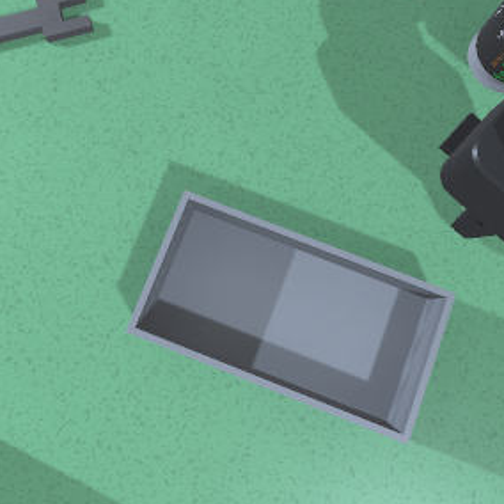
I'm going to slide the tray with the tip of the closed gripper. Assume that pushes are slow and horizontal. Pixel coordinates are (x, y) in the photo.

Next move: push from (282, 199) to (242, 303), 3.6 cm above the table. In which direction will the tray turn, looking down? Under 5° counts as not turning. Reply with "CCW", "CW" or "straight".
CCW
